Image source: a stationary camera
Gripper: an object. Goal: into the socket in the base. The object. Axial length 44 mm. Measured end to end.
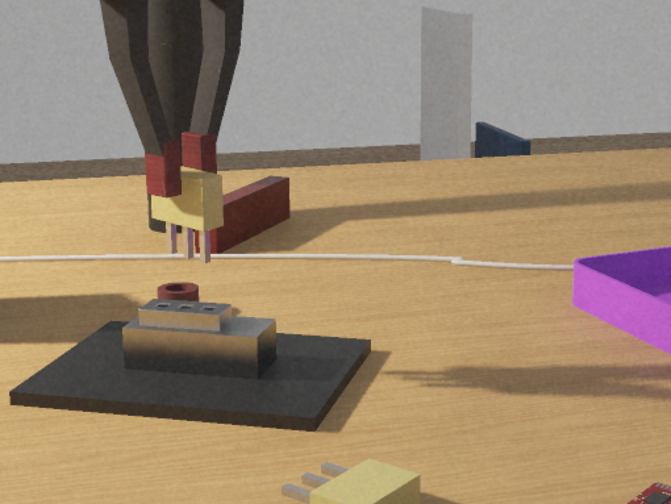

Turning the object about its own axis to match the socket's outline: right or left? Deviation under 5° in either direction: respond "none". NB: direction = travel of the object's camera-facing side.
Right
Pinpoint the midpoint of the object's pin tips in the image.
(188, 257)
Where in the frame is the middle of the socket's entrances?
(185, 306)
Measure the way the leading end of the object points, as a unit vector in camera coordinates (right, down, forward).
[-0.01, 0.97, 0.25]
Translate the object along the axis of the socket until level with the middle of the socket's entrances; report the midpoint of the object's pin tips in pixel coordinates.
(190, 306)
